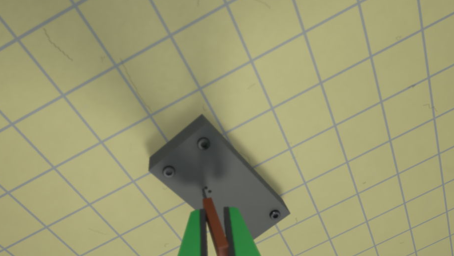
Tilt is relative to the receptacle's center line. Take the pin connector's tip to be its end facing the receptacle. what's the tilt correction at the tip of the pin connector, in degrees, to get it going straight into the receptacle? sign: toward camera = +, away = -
-2°
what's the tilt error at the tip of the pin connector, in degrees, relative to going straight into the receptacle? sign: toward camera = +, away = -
+2°
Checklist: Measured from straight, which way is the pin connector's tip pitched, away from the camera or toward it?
The tip is pitched 2° toward the camera.
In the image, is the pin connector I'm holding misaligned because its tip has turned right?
No
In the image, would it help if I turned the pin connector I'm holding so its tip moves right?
Yes
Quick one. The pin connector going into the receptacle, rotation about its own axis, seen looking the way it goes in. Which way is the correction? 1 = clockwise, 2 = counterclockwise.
2
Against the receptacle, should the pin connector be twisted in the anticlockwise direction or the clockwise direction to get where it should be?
anticlockwise
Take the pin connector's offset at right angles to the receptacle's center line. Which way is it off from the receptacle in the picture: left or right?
Left
